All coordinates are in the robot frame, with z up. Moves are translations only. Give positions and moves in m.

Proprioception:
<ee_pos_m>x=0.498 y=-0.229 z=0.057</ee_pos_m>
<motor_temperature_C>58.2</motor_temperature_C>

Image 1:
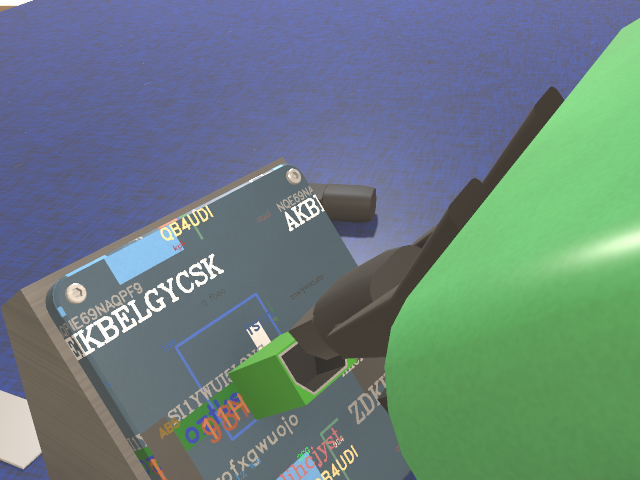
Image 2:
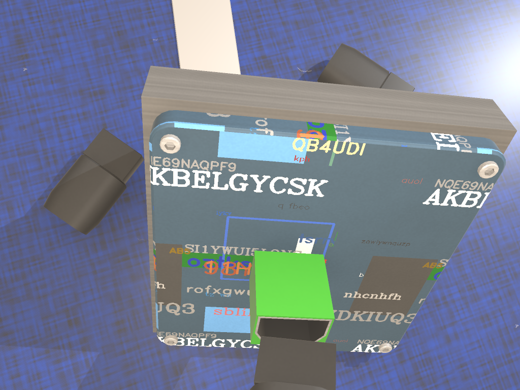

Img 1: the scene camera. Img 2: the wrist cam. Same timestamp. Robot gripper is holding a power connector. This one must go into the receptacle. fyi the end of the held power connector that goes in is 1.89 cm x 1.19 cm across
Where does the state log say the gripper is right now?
x=0.498 y=-0.229 z=0.057
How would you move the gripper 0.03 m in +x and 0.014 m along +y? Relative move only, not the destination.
x=0.030 y=0.014 z=0.000
